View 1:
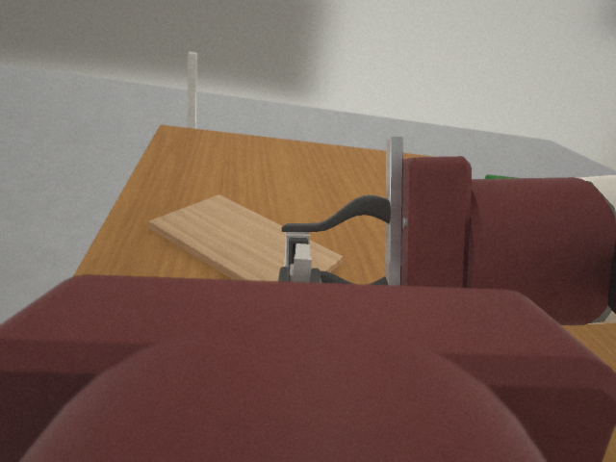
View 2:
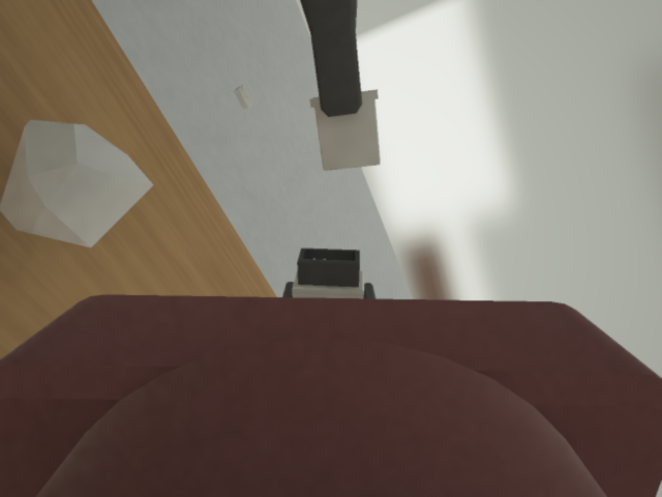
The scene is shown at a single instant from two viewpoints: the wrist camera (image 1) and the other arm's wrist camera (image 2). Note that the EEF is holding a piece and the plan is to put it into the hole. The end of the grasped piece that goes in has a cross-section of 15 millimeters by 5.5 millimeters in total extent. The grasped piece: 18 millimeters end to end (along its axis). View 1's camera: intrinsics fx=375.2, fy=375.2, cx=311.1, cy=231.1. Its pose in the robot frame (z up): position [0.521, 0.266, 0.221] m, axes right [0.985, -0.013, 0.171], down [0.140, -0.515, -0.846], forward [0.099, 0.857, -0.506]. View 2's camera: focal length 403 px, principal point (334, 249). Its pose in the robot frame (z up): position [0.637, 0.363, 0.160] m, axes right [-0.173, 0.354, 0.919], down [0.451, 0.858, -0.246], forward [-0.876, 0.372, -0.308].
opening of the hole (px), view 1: (298, 260)
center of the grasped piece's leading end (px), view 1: (301, 261)
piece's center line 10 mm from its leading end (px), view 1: (301, 272)
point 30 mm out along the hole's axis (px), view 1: (302, 278)
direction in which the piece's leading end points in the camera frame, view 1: [-0.01, -0.30, 0.95]
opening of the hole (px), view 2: (329, 255)
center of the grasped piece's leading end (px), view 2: (352, 165)
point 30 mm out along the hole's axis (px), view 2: (329, 154)
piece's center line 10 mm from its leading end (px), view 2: (347, 126)
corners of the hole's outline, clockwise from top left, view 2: (304, 249), (355, 251), (355, 260), (302, 258)
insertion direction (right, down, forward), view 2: [-0.01, 0.88, 0.47]
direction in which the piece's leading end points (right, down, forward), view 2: [0.13, 0.91, 0.40]
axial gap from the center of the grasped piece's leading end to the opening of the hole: 27 mm
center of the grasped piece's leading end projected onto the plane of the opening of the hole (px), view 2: (349, 255)
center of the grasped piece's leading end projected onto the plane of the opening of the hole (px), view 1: (298, 247)

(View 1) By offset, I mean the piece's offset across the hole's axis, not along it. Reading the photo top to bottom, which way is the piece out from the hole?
Toward the top

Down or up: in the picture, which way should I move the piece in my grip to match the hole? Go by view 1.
down

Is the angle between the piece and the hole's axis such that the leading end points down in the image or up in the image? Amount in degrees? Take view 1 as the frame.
8.0° up

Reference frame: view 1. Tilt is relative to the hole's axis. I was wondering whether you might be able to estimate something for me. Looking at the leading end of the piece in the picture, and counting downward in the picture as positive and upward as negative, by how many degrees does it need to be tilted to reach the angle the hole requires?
+8.0°

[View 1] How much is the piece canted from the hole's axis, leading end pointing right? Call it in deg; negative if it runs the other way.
4.1
